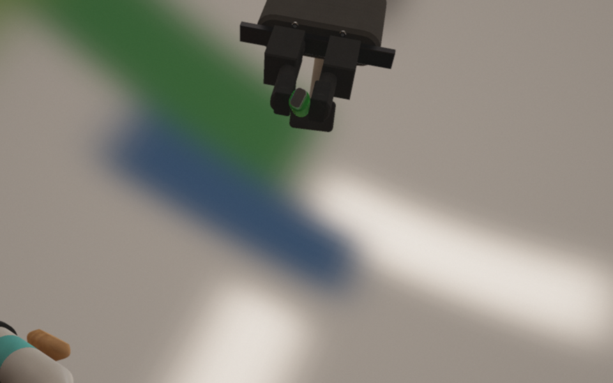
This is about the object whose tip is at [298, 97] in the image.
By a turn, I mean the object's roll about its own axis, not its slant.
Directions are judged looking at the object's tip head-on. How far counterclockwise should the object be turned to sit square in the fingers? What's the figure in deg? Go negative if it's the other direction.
16
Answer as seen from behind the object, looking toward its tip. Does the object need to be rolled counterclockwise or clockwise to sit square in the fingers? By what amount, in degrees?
Clockwise, 16 deg
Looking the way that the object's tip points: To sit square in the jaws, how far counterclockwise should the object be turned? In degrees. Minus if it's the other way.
-16
